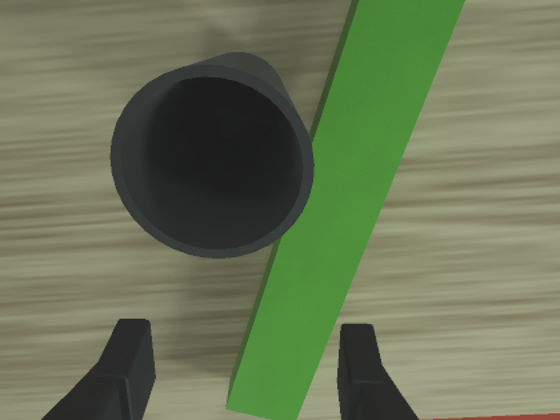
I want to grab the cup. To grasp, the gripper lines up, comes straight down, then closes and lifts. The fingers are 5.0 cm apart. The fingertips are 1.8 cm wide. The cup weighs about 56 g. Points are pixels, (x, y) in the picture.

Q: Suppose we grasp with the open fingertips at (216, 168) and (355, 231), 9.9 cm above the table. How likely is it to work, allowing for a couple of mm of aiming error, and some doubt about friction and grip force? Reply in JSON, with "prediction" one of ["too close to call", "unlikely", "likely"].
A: {"prediction": "too close to call"}
